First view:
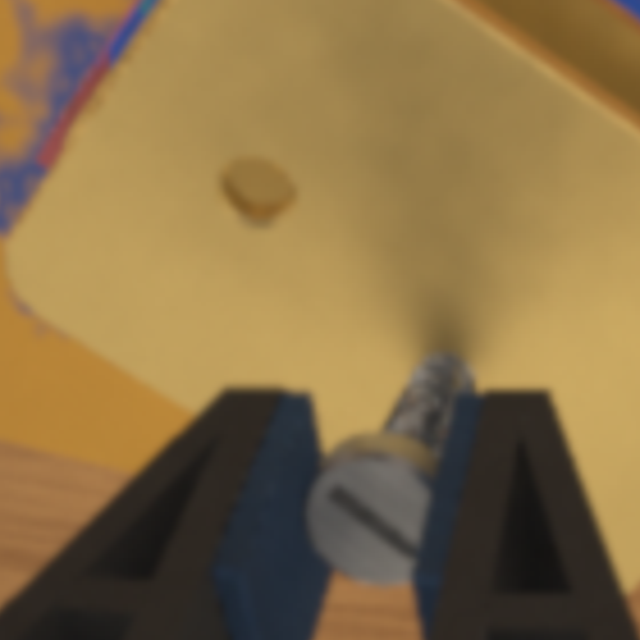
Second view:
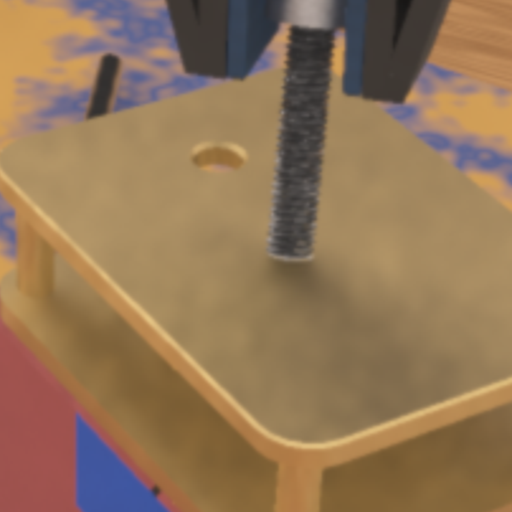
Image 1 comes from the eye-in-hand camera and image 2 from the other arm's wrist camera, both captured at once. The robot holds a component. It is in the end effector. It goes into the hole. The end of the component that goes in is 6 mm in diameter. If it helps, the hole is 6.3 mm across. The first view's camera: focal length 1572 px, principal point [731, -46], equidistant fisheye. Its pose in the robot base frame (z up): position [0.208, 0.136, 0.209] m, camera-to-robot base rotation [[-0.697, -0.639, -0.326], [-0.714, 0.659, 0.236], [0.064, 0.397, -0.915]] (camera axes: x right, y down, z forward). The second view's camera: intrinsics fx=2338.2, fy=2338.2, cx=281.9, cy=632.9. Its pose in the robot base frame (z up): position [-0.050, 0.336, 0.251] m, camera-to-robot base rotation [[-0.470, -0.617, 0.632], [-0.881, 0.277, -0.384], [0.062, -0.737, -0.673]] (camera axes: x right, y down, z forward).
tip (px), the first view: [445, 380]
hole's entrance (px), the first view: [255, 193]
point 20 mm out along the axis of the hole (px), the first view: [206, 329]
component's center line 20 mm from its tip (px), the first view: [404, 461]
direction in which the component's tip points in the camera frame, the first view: [-0.01, -0.07, 1.00]
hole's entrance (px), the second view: [218, 156]
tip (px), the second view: [289, 255]
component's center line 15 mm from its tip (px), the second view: [302, 130]
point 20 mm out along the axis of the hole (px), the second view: [225, 13]
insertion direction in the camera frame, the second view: [-0.06, 0.74, 0.67]
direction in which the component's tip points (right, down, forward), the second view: [-0.10, 0.92, 0.39]
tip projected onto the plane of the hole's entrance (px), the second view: [288, 262]
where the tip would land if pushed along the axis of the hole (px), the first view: [446, 373]

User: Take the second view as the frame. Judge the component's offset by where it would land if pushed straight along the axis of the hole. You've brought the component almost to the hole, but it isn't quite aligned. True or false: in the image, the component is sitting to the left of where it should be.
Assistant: False

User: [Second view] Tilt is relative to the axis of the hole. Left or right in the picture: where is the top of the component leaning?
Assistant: Right

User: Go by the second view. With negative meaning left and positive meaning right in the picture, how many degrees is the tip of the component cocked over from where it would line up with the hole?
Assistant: -2°

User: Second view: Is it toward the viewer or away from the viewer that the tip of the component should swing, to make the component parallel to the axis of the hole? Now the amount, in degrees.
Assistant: 20° away

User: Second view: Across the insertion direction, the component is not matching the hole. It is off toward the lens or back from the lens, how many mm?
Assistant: Toward the lens, 23.4 mm.

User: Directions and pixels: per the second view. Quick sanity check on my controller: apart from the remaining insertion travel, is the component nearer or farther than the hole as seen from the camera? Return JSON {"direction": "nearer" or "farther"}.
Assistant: {"direction": "nearer"}
